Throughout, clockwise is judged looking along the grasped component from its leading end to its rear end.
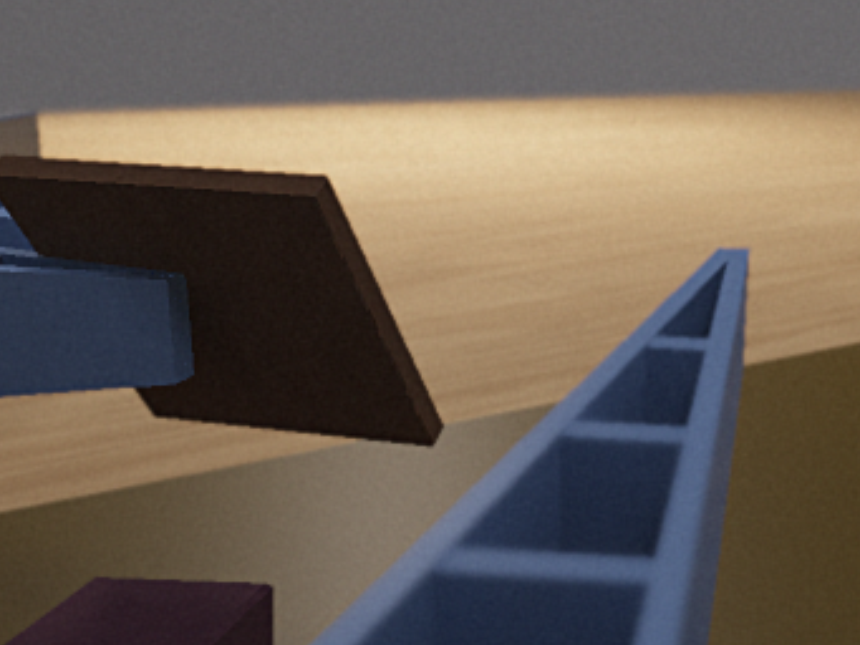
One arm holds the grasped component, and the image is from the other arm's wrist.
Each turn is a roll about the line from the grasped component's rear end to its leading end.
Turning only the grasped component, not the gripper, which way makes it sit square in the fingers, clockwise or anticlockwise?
clockwise
